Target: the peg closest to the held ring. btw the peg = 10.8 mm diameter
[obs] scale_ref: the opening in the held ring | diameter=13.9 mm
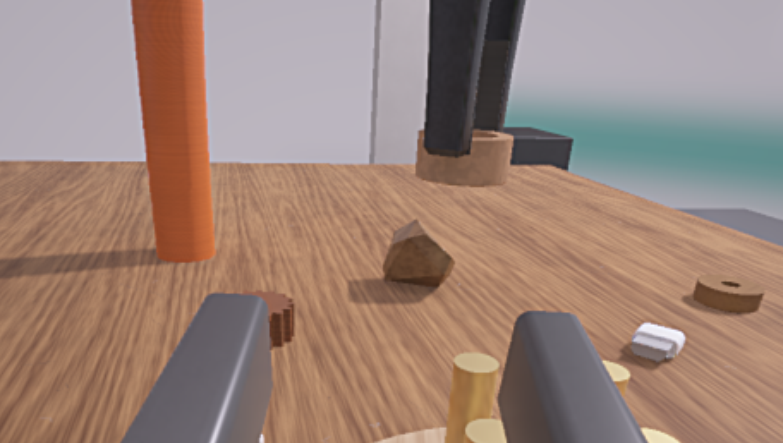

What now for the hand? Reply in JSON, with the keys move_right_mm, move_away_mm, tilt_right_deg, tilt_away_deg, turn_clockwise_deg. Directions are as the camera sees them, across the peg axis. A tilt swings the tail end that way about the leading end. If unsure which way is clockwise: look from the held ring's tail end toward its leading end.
{"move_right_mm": 8.6, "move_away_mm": -5.6, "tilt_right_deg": 0, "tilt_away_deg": 0, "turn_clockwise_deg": 0}
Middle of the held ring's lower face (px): (460, 177)
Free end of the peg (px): (476, 362)
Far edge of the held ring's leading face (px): (462, 170)
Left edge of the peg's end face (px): (454, 359)
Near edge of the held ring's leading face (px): (458, 186)
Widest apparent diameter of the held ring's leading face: 92 px
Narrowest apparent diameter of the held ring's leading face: 16 px
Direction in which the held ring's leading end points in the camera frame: [-0.04, 0.89, 0.45]
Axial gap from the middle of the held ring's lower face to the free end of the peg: 41.5 mm
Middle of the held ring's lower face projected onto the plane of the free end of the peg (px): (442, 348)
